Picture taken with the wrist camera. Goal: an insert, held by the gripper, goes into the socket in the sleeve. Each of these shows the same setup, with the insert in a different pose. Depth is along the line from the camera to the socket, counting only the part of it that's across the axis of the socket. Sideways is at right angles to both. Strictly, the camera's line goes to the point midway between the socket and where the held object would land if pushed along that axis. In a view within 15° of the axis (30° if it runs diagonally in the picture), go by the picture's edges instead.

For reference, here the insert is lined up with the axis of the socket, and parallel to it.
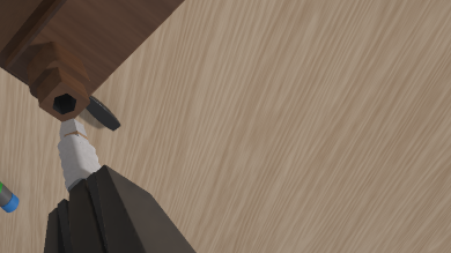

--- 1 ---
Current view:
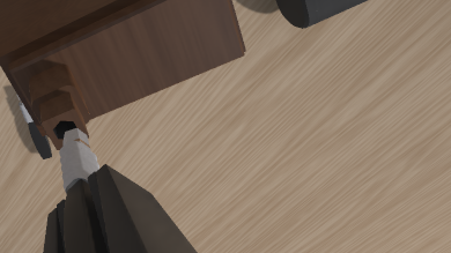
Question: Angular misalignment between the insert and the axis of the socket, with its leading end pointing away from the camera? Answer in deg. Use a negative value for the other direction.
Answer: 7.1
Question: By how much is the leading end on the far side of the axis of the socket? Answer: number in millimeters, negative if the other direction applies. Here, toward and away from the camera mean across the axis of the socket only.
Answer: -2
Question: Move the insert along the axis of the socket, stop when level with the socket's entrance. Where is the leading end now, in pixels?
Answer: (70, 122)

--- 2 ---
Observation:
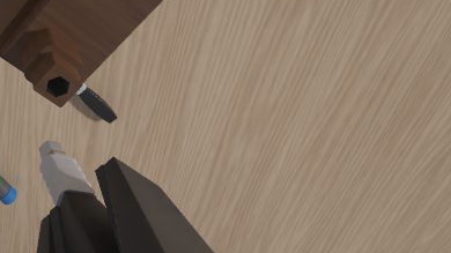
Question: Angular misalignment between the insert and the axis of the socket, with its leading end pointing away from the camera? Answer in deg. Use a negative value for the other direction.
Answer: 7.7
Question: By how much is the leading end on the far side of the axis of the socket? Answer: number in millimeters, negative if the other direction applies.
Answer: 7
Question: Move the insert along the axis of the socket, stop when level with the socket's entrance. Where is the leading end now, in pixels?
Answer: (43, 113)

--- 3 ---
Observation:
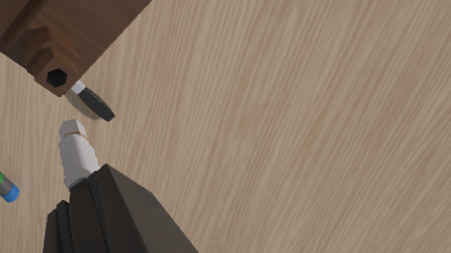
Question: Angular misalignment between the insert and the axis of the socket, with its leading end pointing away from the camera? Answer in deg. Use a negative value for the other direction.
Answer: -1.1
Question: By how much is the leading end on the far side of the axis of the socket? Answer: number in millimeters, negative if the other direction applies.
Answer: 0
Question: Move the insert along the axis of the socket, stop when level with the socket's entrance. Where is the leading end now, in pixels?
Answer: (56, 78)

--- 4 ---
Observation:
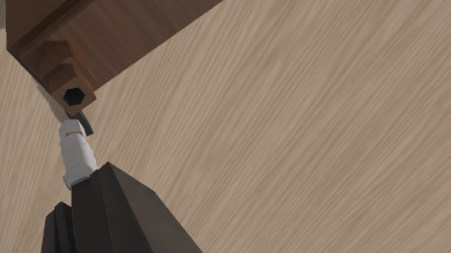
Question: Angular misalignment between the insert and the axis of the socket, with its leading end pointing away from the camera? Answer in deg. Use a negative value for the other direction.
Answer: 0.0
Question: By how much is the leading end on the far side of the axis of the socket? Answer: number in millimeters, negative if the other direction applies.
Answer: -6
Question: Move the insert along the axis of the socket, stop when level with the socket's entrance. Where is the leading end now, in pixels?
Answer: (58, 83)

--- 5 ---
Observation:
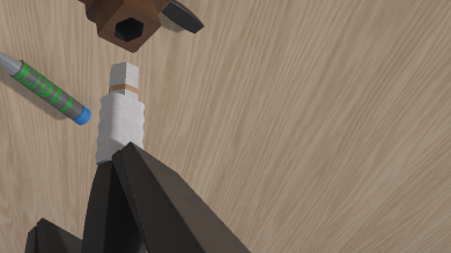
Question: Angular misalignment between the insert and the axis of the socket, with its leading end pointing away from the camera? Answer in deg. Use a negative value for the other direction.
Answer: -14.9
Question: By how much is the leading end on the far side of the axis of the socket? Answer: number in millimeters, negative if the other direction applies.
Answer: 2
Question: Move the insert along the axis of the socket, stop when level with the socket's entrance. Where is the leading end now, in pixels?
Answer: (118, 41)

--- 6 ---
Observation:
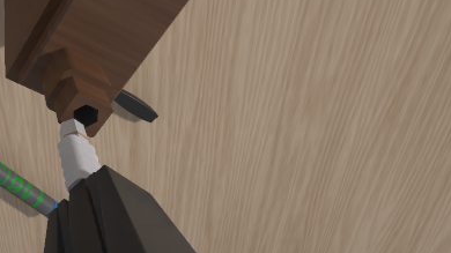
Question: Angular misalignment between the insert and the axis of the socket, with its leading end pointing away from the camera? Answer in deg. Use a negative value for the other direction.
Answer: 0.0
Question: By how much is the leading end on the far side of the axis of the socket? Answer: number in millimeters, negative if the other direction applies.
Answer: 1
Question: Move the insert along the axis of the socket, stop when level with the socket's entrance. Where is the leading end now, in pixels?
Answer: (69, 123)

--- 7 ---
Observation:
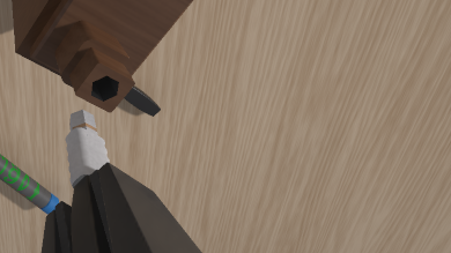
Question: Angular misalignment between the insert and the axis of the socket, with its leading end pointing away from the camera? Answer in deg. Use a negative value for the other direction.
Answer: -2.4
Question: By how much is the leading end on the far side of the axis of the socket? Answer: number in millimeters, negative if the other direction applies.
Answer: 5
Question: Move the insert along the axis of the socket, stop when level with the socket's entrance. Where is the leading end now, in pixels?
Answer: (80, 118)
